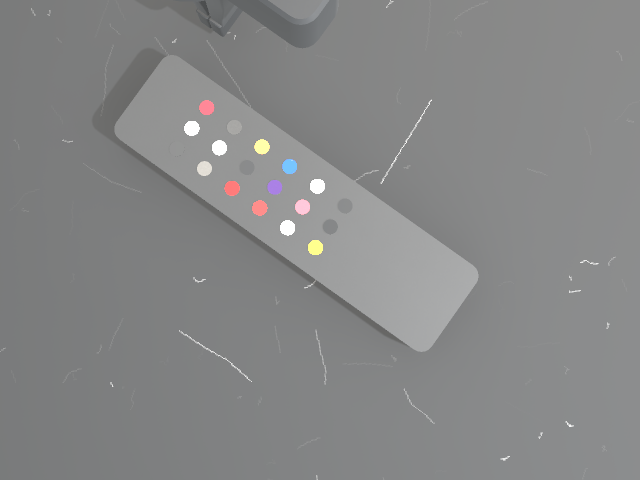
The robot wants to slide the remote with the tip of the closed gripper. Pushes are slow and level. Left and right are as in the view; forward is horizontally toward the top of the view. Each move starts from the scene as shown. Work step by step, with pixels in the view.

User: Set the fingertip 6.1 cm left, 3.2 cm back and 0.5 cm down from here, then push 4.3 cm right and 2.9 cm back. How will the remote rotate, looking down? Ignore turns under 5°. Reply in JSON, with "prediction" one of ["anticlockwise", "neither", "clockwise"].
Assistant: Center of mass: [296, 204]
Path: [101, 77] to [189, 135]
The line of the push goes through the center of mass.
That leaves almost no lever to turn it.
Answer: {"prediction": "neither"}

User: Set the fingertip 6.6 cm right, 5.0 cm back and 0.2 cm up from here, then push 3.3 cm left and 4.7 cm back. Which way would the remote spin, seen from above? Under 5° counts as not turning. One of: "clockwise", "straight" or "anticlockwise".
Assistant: Center of mass: [296, 204]
Path: [362, 111] to [291, 209]
The line of the push goes through the center of mass.
That leaves almost no lever to turn it.
Answer: straight

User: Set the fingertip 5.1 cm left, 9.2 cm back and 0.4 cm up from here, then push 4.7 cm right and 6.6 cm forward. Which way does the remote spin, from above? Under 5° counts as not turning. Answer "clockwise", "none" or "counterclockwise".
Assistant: Center of mass: [296, 204]
Path: [117, 197] to [217, 60]
Looking along the push, its line passes 7.0 cm left of the center of mass.
Pushing on the left turns it clockwise.
Answer: clockwise

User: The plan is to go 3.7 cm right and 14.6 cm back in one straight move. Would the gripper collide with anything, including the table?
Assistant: Path of the gripper's tip: [226, 9] to [302, 311]
Height above the table: 1.0 cm to 1.0 cm
After 3.3 cm, a finger hits the remote at [215, 82].
Answer: Yes

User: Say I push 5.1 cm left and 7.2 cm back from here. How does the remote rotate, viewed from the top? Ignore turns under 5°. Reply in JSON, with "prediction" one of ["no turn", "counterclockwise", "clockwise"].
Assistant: Center of mass: [296, 204]
Path: [226, 9] to [118, 157]
Looking along the push, its line passes 8.3 cm right of the center of mass.
Pushing on the right turns it counterclockwise.
Answer: {"prediction": "counterclockwise"}

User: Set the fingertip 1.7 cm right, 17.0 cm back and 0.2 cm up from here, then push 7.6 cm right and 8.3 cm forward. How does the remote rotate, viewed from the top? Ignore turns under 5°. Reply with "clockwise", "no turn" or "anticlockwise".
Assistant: Center of mass: [296, 204]
Path: [260, 362] to [419, 187]
Looking along the push, its line passes 3.8 cm right of the center of mass.
Pushing on the right turns it counterclockwise.
Answer: anticlockwise

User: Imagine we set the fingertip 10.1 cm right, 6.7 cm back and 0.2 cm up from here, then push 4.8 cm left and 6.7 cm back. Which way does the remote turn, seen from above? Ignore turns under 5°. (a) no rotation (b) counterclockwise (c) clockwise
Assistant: Center of mass: [296, 204]
Path: [435, 146] to [336, 286]
Looking along the push, its line passes 3.8 cm left of the center of mass.
Pushing on the left turns it clockwise.
Answer: c

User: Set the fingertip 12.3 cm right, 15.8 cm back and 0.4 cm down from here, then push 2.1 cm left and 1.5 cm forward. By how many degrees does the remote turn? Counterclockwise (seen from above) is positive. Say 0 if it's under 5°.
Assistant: Center of mass: [296, 204]
Path: [480, 336] to [437, 305]
The line of the push goes through the center of mass.
That leaves almost no lever to turn it.
Answer: 0
